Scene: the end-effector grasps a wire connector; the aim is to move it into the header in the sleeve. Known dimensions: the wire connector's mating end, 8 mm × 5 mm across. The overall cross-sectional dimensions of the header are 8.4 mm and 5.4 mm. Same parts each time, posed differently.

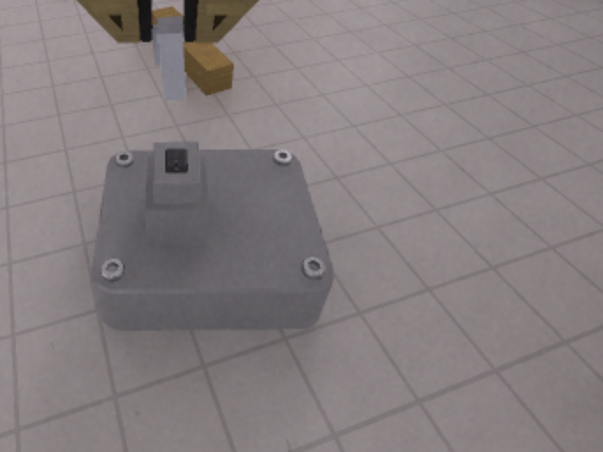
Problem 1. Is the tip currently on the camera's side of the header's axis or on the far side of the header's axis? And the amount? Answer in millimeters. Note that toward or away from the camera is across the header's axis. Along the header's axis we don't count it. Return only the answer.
far side, 5 mm
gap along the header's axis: 17 mm

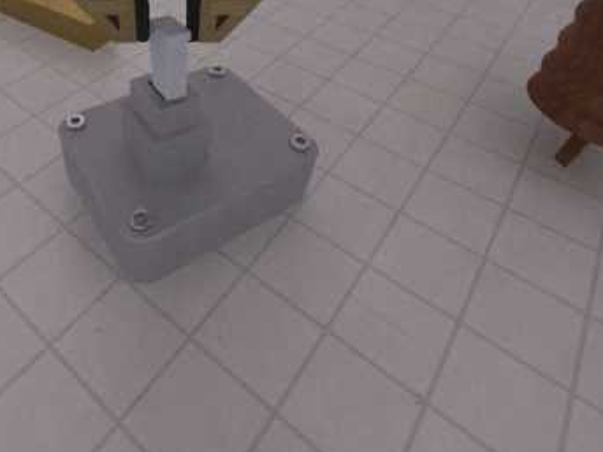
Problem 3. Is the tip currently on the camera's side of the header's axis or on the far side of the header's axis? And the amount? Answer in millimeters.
camera's side, 2 mm
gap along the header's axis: 1 mm

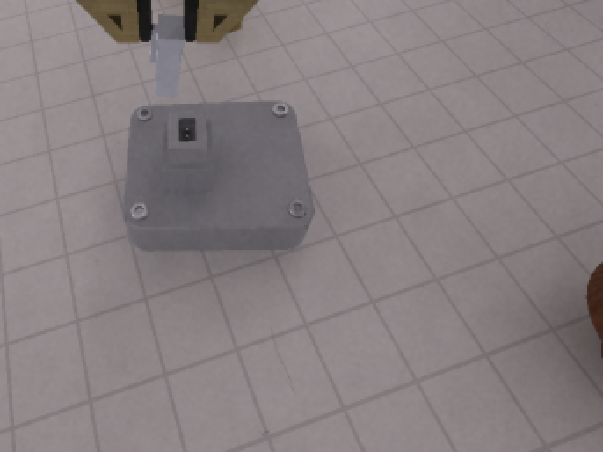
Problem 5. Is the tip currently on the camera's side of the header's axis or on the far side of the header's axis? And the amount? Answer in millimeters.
camera's side, 9 mm
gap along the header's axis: 30 mm

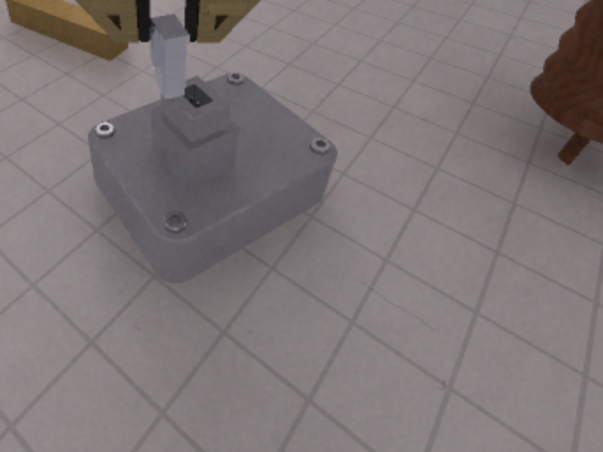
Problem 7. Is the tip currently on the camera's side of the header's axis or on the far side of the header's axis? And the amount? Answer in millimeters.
camera's side, 5 mm
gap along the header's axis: 6 mm

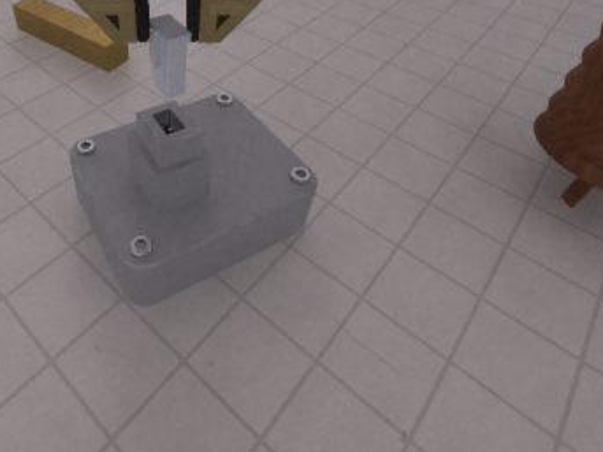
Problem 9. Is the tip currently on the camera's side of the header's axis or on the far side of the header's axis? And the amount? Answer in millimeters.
0 mm
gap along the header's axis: 10 mm

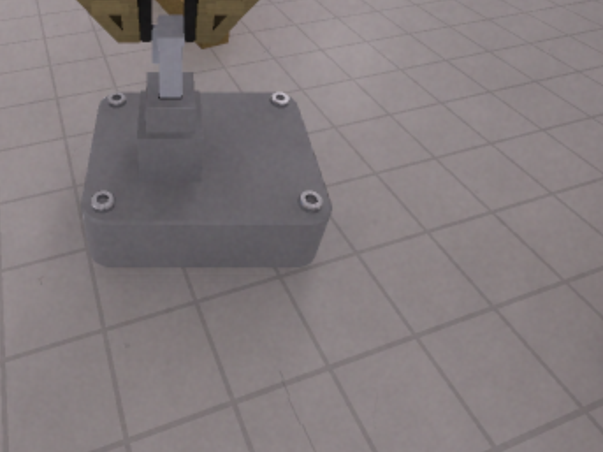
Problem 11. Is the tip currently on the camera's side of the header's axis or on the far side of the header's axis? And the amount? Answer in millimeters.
0 mm
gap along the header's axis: 0 mm

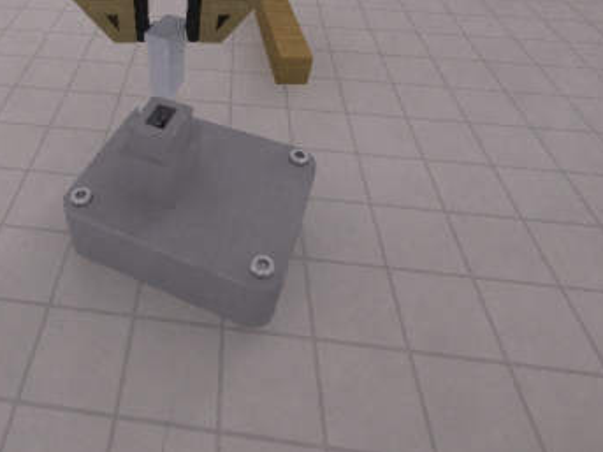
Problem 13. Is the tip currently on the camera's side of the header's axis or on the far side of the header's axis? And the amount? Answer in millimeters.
camera's side, 1 mm
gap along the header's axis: 9 mm

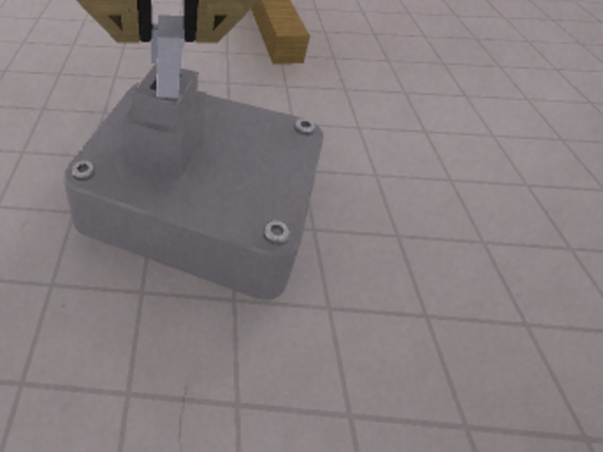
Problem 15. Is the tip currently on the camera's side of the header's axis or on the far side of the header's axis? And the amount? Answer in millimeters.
camera's side, 3 mm
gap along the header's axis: 0 mm
